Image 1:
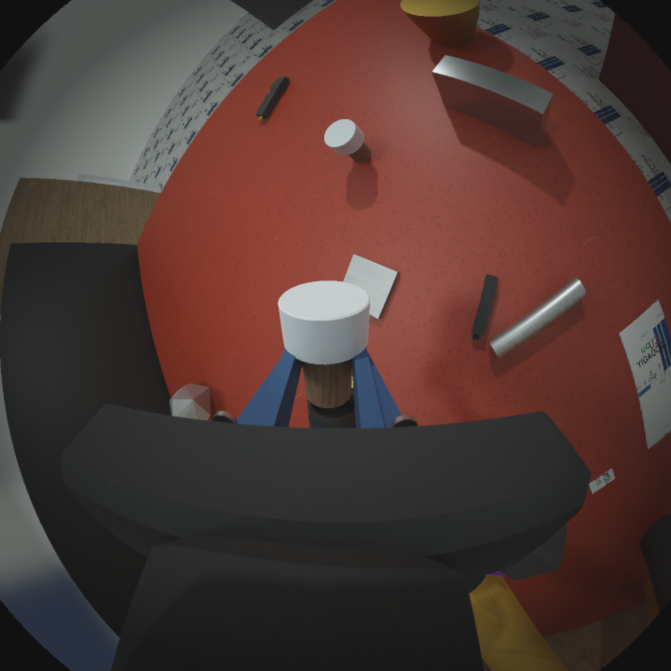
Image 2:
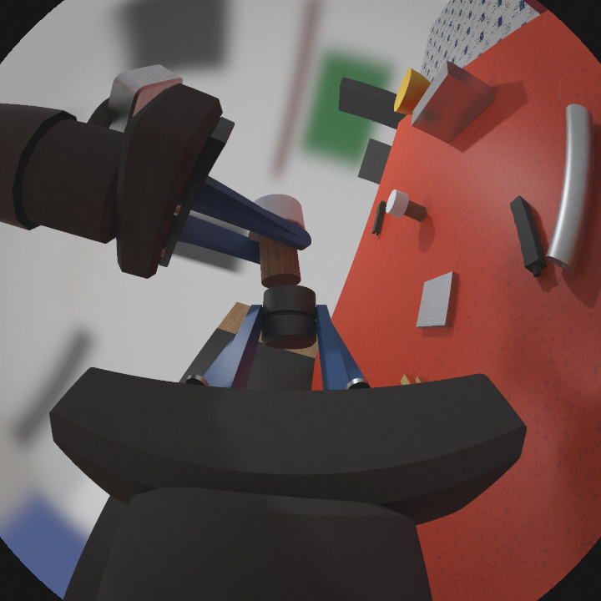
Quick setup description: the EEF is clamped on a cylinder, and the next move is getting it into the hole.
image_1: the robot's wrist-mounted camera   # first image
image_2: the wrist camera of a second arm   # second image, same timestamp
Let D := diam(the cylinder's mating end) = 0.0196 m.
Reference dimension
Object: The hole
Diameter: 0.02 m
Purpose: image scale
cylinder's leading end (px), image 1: [328, 391]
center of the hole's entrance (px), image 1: [334, 399]
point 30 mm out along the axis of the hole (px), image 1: [333, 340]
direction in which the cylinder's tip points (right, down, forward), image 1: [0.02, 0.84, 0.54]
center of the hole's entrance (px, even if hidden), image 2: [289, 295]
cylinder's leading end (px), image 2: [281, 281]
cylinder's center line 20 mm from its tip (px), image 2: [278, 246]
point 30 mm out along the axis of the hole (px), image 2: [290, 244]
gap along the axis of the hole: 7.2 mm
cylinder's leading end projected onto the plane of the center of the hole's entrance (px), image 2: [280, 295]
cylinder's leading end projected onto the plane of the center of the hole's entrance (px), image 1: [329, 404]

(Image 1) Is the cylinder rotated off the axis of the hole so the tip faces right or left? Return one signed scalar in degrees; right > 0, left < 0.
1

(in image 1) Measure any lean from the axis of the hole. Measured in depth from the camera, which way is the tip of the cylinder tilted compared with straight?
Away from the camera

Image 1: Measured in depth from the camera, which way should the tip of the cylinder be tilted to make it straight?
Toward the camera

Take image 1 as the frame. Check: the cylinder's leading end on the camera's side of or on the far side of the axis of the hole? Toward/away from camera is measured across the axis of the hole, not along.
camera's side

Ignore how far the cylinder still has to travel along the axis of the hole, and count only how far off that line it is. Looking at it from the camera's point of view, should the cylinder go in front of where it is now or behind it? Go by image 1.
behind

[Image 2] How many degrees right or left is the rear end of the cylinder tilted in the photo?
7° left.

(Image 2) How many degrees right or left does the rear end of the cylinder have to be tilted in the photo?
7° right.
